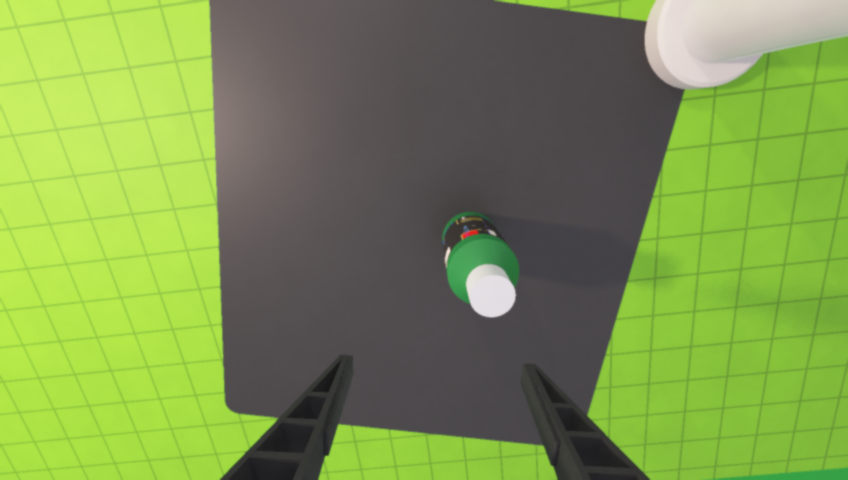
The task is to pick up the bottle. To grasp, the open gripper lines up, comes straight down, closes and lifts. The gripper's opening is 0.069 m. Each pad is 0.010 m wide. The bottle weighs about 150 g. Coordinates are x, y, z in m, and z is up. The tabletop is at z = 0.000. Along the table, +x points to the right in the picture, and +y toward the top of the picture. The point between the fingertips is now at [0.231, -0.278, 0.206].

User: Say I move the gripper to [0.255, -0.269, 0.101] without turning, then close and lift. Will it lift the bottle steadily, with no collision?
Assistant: No

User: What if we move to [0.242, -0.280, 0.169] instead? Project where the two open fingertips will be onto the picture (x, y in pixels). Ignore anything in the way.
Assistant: [389, 324] and [525, 331]

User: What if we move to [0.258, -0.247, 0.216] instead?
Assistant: [419, 308] and [610, 317]
